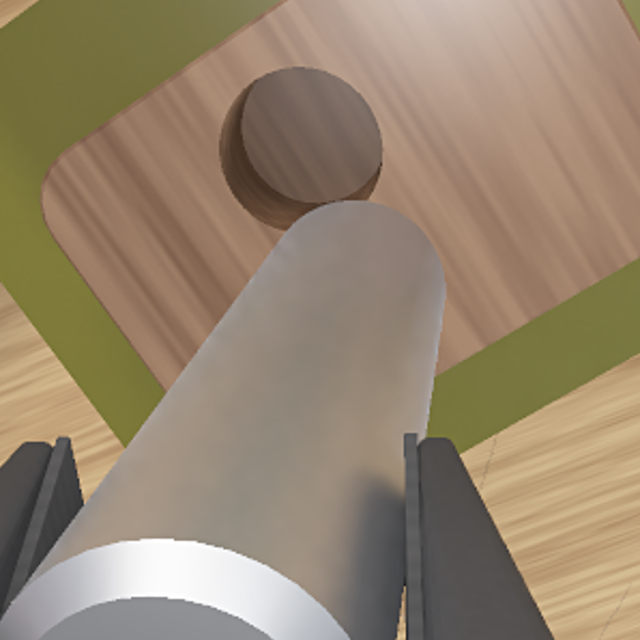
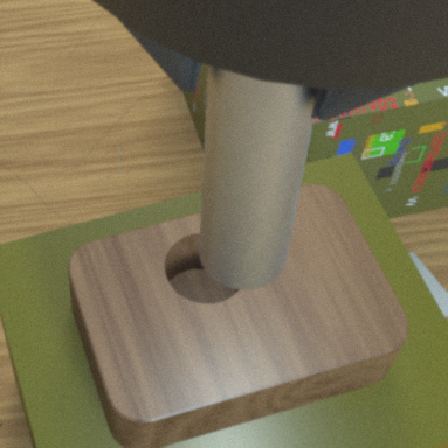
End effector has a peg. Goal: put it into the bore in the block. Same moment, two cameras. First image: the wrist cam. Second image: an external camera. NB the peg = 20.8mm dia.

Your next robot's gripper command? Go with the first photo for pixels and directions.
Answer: Tilt the peg's rear end 2° to the right, pivoting on its leading end. Shift the peg 9.5 mm to the left and 10.8 mm toward the top of the picture. Then guide it straight in.
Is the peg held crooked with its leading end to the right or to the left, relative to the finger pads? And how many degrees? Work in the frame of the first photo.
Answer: Right, 4°
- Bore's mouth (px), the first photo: (300, 152)
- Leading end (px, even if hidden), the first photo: (357, 285)
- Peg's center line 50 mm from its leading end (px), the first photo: (293, 441)
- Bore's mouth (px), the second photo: (205, 267)
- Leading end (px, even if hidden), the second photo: (242, 256)
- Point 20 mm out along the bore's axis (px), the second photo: (210, 229)
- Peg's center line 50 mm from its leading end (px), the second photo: (257, 126)
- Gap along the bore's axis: 28.6 mm
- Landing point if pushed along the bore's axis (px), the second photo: (231, 310)
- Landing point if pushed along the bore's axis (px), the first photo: (370, 231)
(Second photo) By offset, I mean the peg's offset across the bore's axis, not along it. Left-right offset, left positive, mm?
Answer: -8.7 mm
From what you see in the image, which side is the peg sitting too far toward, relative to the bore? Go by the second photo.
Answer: The right
